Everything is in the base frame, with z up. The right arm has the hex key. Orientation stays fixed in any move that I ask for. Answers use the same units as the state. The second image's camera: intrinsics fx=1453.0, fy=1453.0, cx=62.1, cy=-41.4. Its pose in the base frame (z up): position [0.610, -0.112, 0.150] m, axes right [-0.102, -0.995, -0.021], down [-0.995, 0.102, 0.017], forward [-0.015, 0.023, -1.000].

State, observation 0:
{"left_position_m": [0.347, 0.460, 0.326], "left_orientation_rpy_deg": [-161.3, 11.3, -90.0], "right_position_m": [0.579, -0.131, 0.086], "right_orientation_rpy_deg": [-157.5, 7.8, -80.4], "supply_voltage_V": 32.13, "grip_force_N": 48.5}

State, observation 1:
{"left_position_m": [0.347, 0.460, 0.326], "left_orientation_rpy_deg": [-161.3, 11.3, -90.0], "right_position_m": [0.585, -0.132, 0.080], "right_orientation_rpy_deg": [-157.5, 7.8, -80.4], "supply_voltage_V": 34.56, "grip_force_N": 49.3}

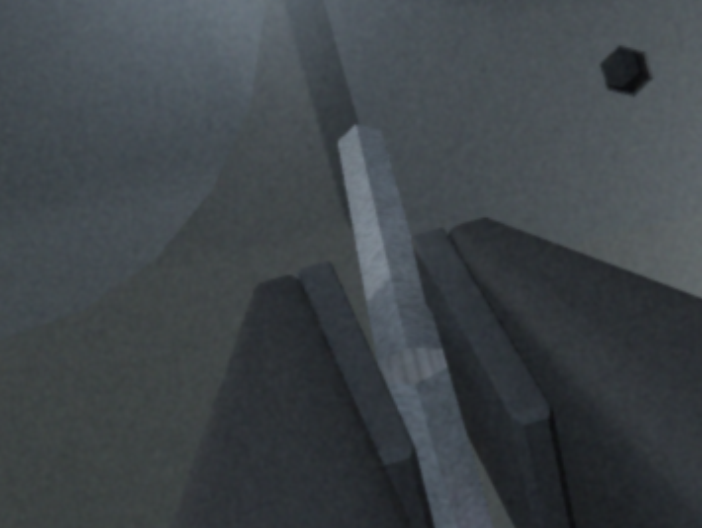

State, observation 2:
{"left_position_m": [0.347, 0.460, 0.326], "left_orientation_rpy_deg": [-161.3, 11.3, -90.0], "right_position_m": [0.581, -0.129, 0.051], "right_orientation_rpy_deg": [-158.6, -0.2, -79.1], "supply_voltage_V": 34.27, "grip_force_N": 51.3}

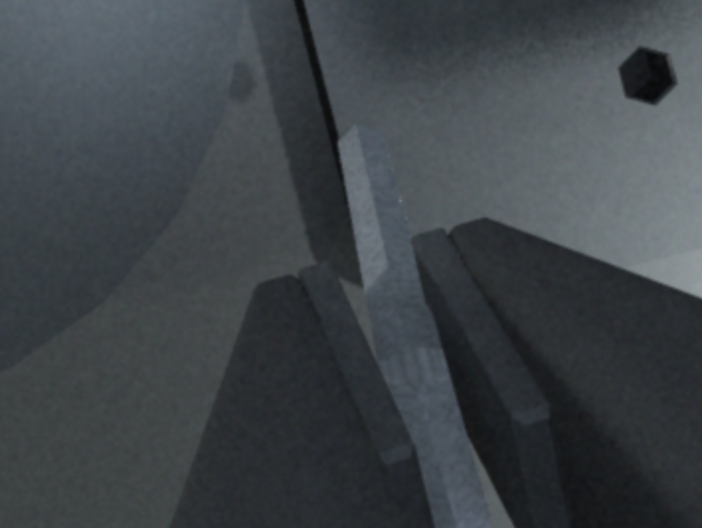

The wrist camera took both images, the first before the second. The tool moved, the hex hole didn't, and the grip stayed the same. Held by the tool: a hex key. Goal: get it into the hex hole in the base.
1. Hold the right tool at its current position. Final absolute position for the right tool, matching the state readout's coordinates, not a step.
[0.581, -0.129, 0.051]
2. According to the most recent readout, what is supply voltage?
34.27 V
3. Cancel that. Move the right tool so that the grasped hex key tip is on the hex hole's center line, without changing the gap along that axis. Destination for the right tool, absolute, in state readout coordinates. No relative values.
[0.584, -0.158, 0.051]
